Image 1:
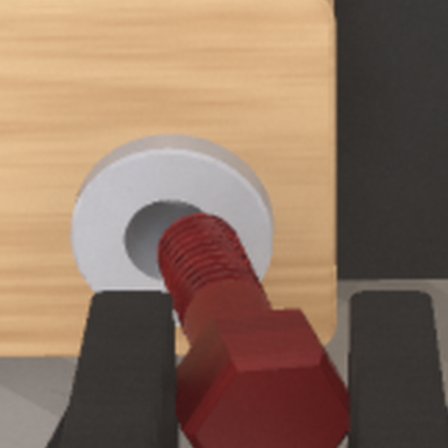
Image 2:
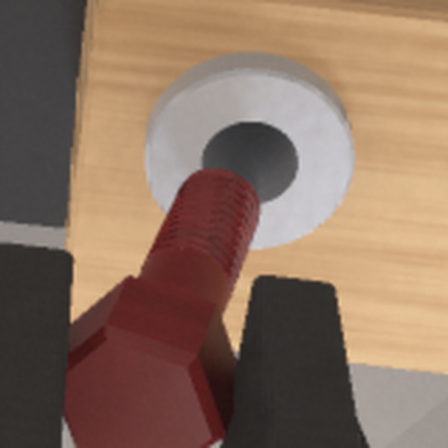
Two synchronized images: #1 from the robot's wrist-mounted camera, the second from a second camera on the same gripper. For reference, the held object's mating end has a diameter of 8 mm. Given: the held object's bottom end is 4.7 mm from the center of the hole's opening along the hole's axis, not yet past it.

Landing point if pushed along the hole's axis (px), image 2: [217, 176]
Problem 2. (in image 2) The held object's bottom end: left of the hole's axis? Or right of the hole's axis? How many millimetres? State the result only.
Left, 3.1 mm
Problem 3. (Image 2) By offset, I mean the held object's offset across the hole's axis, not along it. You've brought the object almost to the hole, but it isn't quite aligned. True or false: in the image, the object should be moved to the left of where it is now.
False
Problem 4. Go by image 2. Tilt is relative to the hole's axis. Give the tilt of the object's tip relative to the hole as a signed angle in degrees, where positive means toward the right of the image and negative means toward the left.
+14.2°
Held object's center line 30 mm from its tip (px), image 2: [134, 404]
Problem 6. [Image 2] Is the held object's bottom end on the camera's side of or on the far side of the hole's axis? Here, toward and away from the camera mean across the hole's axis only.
Far side
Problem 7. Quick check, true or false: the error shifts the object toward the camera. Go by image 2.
False
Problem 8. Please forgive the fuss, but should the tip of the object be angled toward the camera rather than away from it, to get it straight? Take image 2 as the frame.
Yes
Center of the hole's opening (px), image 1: [171, 241]
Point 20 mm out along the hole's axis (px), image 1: [155, 353]
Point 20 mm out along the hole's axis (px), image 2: [262, 289]
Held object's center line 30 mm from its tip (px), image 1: [272, 423]
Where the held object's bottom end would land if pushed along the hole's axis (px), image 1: [199, 225]
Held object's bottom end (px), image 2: [219, 204]
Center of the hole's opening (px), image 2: [249, 163]
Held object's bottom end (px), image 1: [197, 249]
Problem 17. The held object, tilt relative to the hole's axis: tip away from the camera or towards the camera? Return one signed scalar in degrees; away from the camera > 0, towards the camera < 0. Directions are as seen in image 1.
3.0
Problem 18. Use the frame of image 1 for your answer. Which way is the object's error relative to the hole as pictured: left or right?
Right
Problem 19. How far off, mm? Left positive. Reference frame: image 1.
-2.5 mm
